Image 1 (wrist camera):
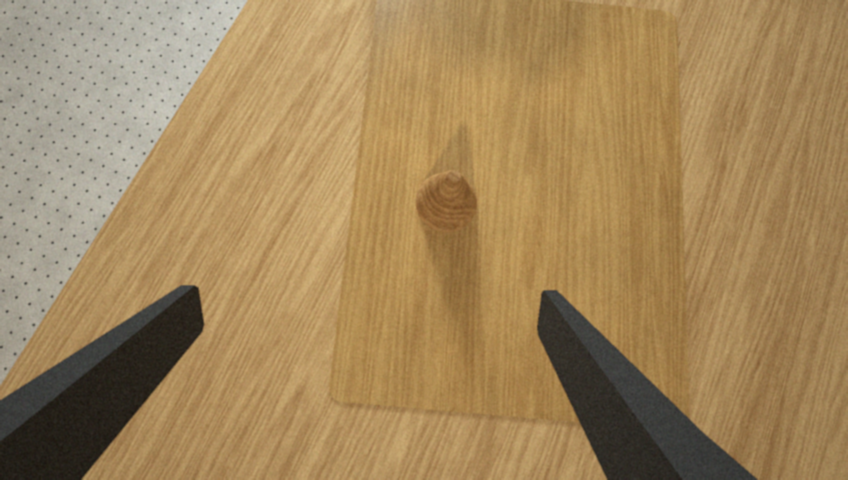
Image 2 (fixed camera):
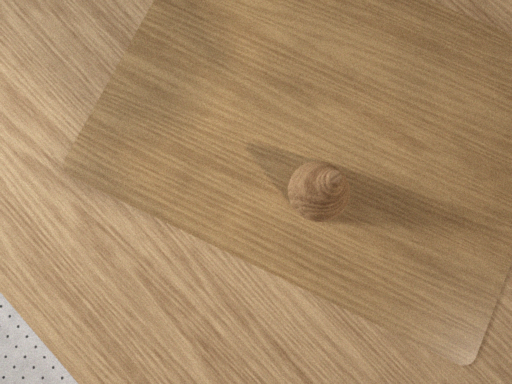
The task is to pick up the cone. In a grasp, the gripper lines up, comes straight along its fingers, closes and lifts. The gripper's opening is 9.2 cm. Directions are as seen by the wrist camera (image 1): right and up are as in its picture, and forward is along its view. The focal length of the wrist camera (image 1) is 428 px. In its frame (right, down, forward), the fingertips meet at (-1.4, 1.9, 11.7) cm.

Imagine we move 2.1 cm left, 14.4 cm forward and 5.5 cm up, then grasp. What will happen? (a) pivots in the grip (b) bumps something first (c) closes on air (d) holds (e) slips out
b
